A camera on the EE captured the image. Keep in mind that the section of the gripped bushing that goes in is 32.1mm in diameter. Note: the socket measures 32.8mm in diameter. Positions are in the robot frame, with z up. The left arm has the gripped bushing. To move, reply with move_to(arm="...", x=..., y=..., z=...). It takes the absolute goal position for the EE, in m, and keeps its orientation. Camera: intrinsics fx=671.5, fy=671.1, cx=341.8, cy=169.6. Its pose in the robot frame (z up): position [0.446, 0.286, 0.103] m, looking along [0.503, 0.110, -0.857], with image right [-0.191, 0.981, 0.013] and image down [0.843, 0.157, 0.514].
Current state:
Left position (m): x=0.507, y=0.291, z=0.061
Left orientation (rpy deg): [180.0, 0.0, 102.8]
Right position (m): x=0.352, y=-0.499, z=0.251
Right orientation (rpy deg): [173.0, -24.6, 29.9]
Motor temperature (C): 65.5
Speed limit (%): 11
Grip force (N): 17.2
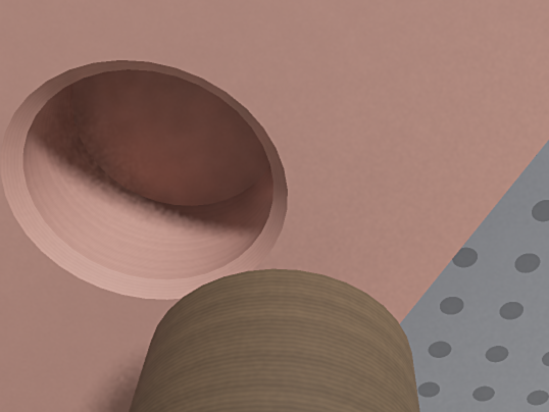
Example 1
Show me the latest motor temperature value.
65.5 C

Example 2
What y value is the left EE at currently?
0.291

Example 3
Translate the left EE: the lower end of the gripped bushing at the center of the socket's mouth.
move_to(arm="left", x=0.495, y=0.270, z=0.045)
